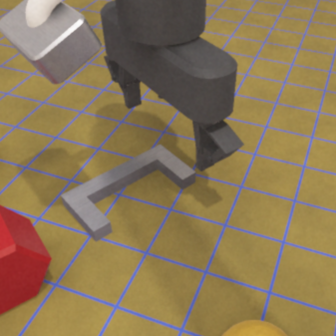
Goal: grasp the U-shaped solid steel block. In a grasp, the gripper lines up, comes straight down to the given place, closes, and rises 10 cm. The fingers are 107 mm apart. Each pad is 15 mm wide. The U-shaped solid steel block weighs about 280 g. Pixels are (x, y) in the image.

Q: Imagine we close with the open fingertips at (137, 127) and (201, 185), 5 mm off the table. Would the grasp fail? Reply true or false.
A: true
